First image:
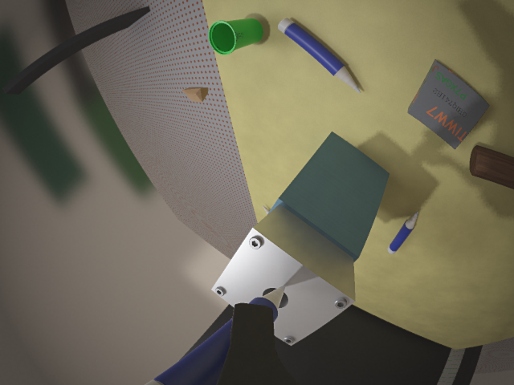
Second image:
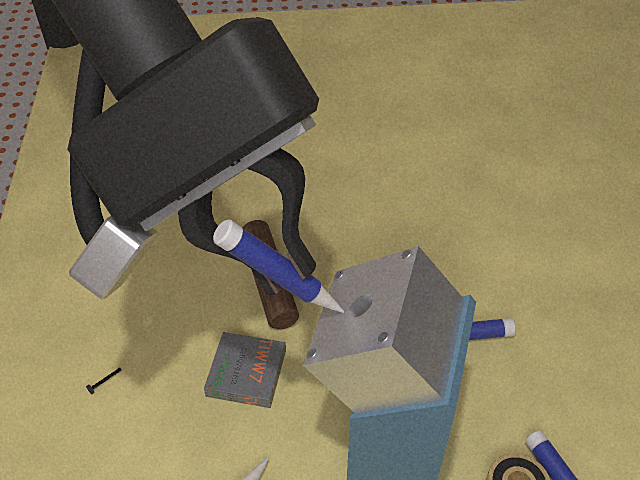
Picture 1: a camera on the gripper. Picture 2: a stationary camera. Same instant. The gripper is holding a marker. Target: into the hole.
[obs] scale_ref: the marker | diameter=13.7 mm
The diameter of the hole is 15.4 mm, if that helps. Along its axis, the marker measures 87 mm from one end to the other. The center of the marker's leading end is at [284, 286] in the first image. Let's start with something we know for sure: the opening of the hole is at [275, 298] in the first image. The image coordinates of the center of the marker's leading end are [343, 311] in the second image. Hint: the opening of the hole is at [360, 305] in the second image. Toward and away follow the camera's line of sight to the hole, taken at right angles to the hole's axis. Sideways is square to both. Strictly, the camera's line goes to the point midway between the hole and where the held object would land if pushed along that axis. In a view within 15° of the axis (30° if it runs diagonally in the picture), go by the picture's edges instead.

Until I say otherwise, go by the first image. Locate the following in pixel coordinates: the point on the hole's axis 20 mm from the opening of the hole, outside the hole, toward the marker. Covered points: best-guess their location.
[262, 322]
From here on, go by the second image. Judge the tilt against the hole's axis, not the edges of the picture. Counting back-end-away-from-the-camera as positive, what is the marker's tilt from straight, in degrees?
-4.3 degrees
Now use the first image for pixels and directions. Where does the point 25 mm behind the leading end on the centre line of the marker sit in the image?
[263, 310]
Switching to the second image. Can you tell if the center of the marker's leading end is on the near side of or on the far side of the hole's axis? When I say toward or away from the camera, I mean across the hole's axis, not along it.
far side
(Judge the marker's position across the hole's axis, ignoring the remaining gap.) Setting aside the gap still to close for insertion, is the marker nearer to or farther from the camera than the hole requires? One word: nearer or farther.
farther
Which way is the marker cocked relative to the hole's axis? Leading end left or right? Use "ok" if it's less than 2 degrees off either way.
right
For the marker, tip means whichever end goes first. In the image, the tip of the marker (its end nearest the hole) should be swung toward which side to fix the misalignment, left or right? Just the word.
left
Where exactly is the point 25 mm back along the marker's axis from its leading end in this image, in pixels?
[311, 290]
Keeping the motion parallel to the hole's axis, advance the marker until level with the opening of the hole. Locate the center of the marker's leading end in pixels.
[343, 312]
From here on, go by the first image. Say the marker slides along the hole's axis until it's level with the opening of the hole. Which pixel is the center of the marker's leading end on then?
[284, 285]
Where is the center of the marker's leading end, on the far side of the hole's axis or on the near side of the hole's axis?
near side
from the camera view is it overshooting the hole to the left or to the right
to the right
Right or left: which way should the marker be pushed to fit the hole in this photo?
It should be pushed to the left.
